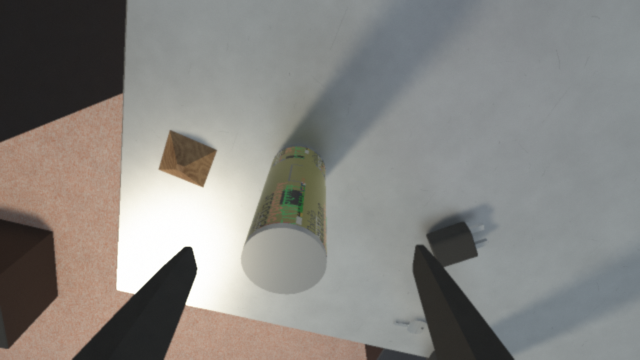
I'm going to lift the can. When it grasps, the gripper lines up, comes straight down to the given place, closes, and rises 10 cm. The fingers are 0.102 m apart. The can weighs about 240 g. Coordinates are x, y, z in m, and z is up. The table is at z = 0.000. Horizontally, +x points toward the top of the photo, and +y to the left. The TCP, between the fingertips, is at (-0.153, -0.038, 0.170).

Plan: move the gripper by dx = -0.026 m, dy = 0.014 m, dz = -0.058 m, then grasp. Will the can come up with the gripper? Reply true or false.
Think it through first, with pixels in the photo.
Open fingertips: (212, 229) and (365, 228)
Their height above the table: 0.112 m
Way in: clear.
The fingers overlap it by 0.022 m from their tips.
Width at the pads: 0.052 m
Once gripped, the pads press on it head-on.
Weight: about 240 g
Center of mass: (292, 205), 0.010 m horizontally from the middle of where it's gripped
The pads can hold that.
Answer: true

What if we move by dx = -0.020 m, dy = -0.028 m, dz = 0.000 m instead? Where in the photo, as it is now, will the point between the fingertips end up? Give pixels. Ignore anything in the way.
(362, 288)

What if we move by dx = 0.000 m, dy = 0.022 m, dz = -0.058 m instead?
(274, 194)

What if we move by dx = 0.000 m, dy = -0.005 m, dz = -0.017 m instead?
(315, 234)

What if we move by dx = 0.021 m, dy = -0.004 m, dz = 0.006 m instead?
(312, 226)

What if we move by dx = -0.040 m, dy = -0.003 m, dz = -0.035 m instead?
(312, 268)

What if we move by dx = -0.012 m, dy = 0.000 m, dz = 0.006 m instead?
(304, 285)

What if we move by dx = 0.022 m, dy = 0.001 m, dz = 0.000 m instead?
(301, 217)

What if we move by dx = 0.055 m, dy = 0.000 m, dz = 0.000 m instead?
(300, 146)
